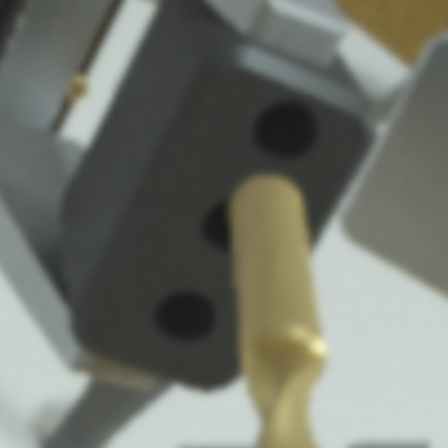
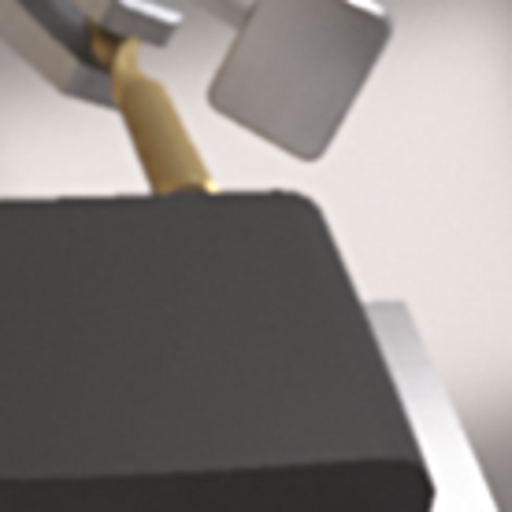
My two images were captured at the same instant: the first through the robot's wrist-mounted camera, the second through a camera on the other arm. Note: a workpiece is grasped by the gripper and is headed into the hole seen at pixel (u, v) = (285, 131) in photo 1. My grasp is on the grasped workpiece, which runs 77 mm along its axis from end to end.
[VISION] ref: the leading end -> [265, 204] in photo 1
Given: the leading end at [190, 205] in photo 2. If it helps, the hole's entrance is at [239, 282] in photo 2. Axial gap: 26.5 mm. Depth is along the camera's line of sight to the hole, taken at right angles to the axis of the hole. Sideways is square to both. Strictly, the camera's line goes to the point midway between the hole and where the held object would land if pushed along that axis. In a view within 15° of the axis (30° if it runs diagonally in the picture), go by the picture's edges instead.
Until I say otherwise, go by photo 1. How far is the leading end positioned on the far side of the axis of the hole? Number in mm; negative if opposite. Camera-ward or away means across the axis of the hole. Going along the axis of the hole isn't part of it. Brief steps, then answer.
Photo 1: leading end at [265, 204], hole at [285, 131]
Photo 2: leading end at [190, 205], hole at [239, 282]
Let g be the gap along the axis, d the offset away from photo 1's camera, and s the offset to the right in photo 1
s ≈ -5.6 mm
In photo 1 it looks 6.6 mm out along the axis: 0.42 g + 0.91 d + 0.03 s = 6.6
In photo 2 it looks 11.1 mm out along the axis: 0.62 g + 0.72 d + 0.32 s = 11.1
Solving: g = 26.2 mm, d = -4.7 mm
Answer: -4.7

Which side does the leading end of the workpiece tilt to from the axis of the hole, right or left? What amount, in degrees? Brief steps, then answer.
Leading end at [265, 204]
30 mm back along its center line: [281, 341]
If it were straight, that would be at [315, 338]
The difference has a component of 32.0 px left
At about 10.41 px/mm, that's 32.0 / 10.41 = 3.1 mm
Its tail end leans asin(3.1 / 30) = 6° that way, so its leading end points right
Answer: right, 6°
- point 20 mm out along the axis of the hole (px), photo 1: [314, 196]
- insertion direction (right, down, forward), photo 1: [-0.11, -0.44, 0.89]
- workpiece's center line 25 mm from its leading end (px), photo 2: [154, 126]
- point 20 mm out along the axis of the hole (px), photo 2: [209, 182]
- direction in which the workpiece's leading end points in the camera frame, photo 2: [0.06, 0.40, -0.91]
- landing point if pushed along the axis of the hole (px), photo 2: [225, 337]
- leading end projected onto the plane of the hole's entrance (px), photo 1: [233, 117]

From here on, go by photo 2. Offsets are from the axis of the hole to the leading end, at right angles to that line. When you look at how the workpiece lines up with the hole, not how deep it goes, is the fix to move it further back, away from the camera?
No

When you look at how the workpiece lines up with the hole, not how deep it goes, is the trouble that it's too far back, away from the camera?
Yes
